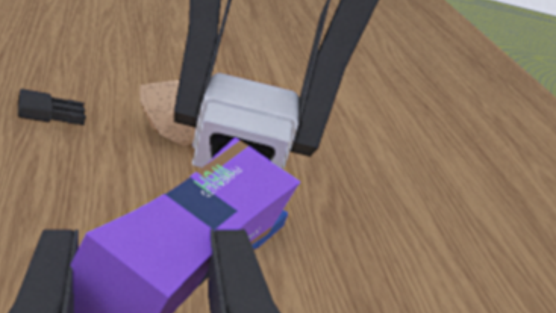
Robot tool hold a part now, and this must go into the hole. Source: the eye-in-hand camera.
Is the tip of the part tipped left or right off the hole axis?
Right

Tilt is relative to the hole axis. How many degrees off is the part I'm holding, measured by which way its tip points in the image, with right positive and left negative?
20°

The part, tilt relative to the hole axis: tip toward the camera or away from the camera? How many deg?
Away, 4 degrees

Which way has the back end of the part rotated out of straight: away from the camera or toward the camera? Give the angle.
Toward the camera, 4°

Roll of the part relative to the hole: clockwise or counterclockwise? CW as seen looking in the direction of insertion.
Clockwise

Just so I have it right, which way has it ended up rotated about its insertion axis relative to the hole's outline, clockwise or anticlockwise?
Clockwise

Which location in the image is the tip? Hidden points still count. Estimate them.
(268, 172)

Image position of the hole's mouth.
(240, 153)

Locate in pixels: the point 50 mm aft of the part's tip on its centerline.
(170, 249)

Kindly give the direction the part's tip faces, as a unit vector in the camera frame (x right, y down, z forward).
[0.51, -0.30, 0.81]

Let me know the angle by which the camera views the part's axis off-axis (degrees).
29 degrees

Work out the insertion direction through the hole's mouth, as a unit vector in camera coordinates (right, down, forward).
[0.20, -0.44, 0.87]

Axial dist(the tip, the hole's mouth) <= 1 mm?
No

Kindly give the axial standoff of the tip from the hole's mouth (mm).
9 mm

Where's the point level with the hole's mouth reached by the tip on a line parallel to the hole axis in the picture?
(270, 157)

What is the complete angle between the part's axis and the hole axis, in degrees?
20 degrees
